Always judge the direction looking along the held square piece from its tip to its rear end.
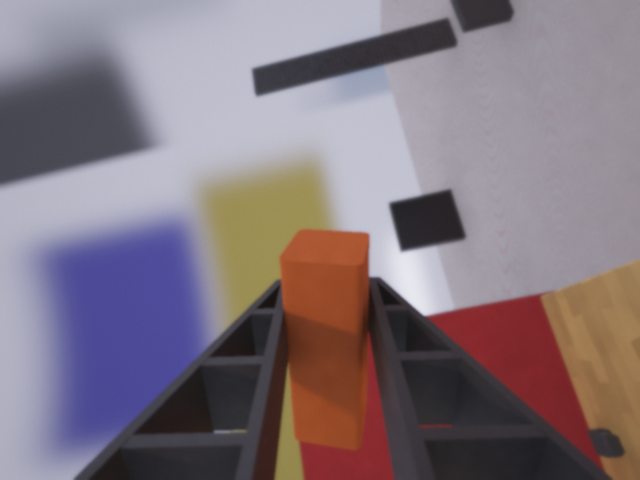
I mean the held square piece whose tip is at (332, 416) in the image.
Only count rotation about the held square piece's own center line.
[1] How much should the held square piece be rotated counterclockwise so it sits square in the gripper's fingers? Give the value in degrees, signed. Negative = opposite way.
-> -12
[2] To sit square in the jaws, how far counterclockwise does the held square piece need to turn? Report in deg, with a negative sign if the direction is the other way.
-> -12
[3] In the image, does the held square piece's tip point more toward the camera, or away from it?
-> Away
